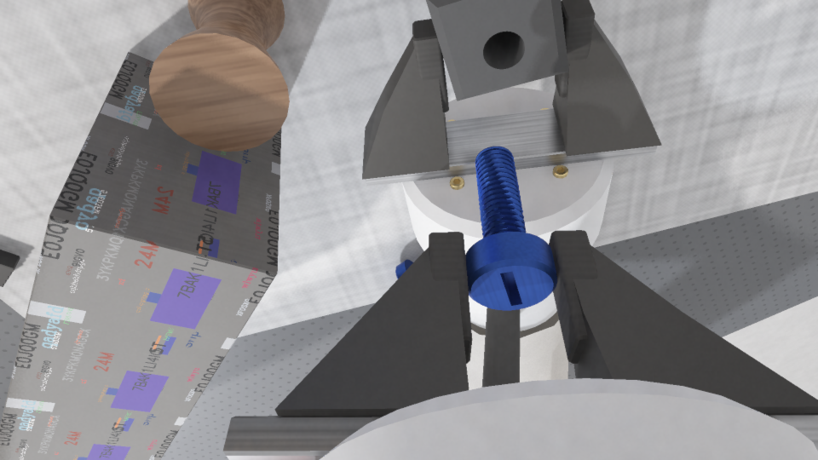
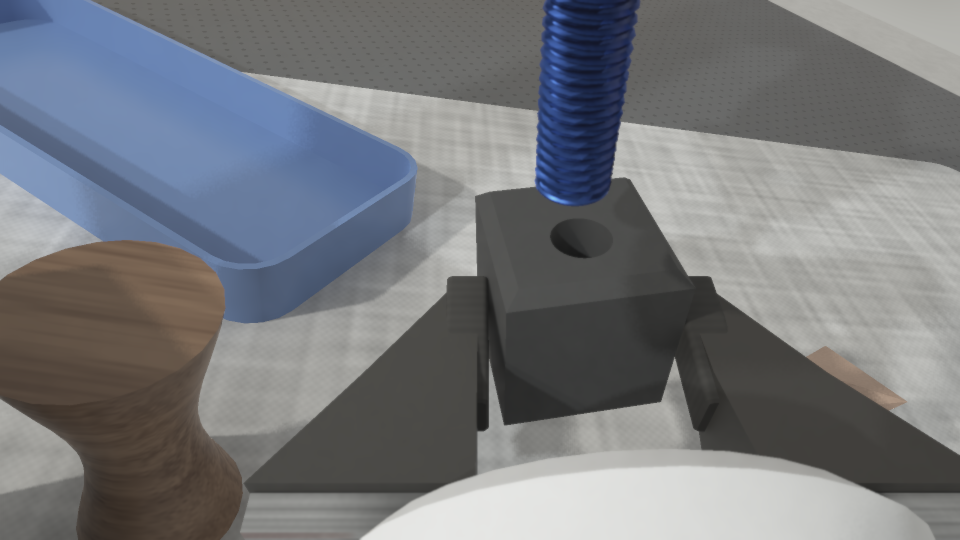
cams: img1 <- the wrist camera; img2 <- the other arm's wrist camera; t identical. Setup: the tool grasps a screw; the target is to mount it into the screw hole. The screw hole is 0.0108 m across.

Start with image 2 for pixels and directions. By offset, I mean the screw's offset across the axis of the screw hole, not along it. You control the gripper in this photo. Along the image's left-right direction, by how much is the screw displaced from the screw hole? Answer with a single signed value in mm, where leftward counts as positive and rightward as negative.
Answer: +2.2 mm
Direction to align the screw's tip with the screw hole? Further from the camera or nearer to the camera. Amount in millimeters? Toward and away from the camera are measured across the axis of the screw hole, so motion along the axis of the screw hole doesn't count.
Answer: 17.4 mm further
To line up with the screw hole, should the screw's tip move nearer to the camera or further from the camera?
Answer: Further
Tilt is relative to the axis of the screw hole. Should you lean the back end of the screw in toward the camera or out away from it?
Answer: away
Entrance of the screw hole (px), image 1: [503, 50]
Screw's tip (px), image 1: [494, 159]
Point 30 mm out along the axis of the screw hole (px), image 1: [518, 121]
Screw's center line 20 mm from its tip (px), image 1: [502, 218]
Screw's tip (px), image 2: [572, 184]
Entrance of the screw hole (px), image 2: [581, 237]
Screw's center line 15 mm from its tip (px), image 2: [583, 76]
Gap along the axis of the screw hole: 22.9 mm
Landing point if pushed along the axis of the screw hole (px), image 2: [559, 307]
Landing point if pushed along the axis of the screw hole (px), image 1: [486, 106]
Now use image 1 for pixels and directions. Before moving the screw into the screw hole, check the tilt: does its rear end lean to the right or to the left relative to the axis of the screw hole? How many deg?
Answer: 0.5° left
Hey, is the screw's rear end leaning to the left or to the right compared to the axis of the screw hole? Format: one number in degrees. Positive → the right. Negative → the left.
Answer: -0.5
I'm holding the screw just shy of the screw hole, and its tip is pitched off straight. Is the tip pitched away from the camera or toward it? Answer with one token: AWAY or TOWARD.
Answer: TOWARD
